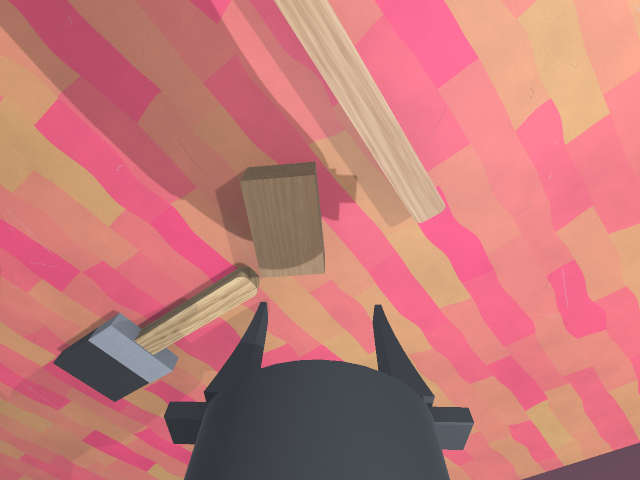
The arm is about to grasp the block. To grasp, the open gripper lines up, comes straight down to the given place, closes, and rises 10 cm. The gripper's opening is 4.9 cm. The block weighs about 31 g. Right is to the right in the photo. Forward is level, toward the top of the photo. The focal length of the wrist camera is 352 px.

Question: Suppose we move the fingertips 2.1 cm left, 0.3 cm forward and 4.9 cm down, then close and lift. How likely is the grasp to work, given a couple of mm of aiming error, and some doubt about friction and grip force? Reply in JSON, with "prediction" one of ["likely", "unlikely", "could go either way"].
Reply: {"prediction": "could go either way"}
